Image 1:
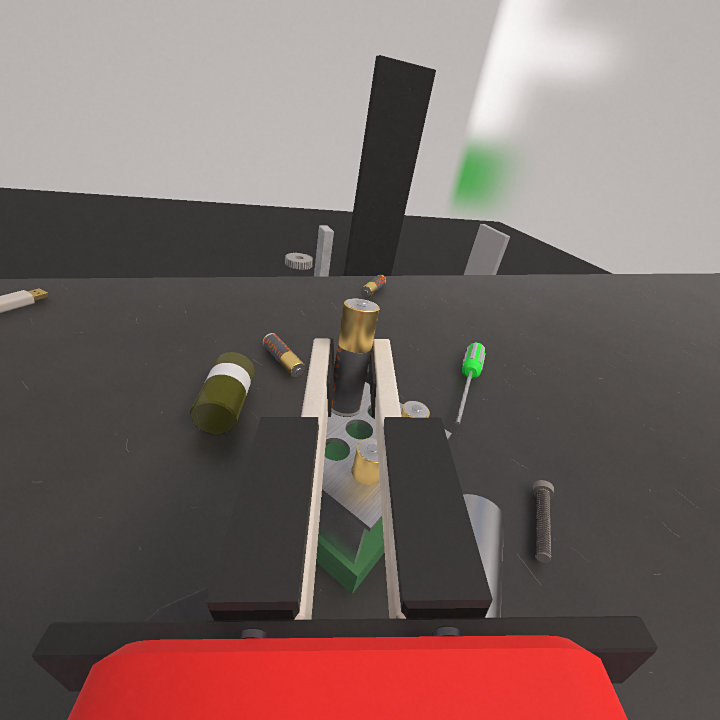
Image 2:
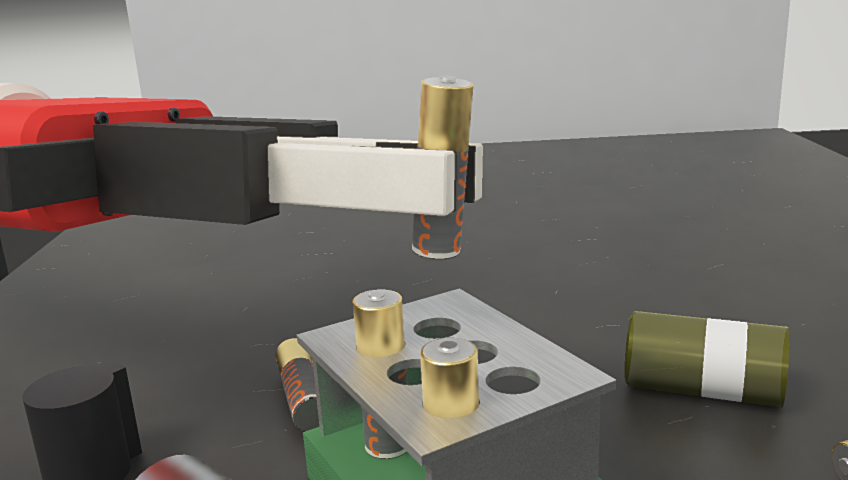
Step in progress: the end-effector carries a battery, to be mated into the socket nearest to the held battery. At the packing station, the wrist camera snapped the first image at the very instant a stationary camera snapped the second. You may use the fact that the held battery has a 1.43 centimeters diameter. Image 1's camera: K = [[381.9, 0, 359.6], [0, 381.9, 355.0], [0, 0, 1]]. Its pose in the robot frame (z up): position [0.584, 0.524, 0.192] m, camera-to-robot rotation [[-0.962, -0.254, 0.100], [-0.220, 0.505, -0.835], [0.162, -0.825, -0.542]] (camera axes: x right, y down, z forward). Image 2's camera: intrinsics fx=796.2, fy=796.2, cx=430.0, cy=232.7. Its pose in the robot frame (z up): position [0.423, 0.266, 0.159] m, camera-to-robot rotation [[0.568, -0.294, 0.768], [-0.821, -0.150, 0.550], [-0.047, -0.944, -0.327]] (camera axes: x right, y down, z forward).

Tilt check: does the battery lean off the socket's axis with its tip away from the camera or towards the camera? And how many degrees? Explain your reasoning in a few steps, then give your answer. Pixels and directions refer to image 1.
If it were straight, the battery would be seen about 49° from end-on
It's seen about 56° from end-on
Its tail end leans 56 - 49 = 7° away from the camera, so its tip points towards the camera
So: towards, 7°
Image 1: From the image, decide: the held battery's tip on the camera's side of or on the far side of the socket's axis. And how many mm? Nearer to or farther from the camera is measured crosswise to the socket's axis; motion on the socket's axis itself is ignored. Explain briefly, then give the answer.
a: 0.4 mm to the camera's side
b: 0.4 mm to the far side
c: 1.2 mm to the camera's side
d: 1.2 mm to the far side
Image 1: tip at [344, 408], socket at [335, 448]
Image 2: tip at [435, 250], socket at [437, 327]
Let g be the gap along the axis, d the offset away from image 1's camera, and s the offset to the right in image 1
s ≈ 0.6 mm
In image 1 it looks 18.3 mm out along the axis: 0.68 g + 0.73 d = 18.3
In image 2 it looks 22.6 mm out along the axis: 0.9 g - 0.2 d - 0.39 s = 22.6
Solving: g = 25.6 mm, d = 1.2 mm
So: d
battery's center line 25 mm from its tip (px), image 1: [352, 359]
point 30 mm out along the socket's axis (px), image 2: [432, 235]
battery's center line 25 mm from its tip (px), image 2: [441, 169]
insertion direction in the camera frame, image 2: [0.05, 0.94, 0.33]
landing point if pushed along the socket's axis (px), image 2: [439, 329]
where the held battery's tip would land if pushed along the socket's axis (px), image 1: [336, 447]
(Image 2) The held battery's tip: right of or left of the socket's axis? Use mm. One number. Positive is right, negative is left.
0.7
